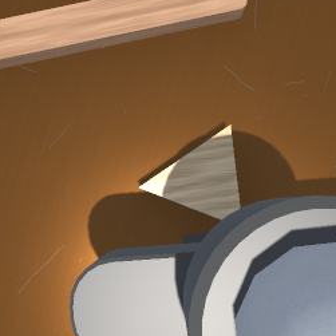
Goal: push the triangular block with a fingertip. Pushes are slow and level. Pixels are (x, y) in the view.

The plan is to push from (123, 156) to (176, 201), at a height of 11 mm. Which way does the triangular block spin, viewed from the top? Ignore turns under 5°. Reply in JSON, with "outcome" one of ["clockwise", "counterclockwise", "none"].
{"outcome": "counterclockwise"}
